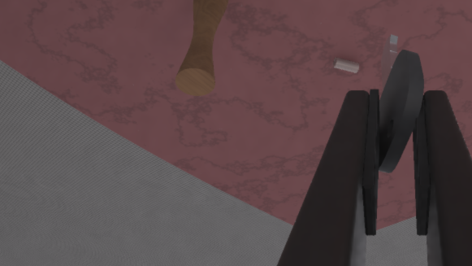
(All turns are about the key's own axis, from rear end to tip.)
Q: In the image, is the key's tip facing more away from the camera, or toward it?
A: away
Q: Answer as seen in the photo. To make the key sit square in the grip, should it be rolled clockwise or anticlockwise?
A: anticlockwise
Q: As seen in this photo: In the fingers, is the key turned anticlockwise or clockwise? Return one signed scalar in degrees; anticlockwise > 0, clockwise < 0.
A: -19
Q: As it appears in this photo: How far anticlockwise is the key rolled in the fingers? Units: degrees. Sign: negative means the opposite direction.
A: -19
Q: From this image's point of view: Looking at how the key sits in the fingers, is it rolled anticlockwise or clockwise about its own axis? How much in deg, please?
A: clockwise, 19°
